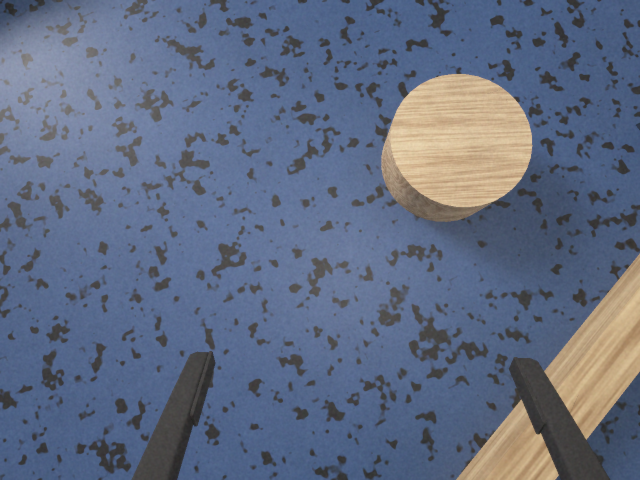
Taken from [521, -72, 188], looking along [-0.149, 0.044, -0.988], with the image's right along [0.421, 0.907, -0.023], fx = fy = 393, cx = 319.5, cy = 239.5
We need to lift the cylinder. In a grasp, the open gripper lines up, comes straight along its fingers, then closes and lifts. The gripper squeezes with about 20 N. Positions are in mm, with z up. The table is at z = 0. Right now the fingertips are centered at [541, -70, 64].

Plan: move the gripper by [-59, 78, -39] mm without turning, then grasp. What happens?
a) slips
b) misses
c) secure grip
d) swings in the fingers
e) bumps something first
c
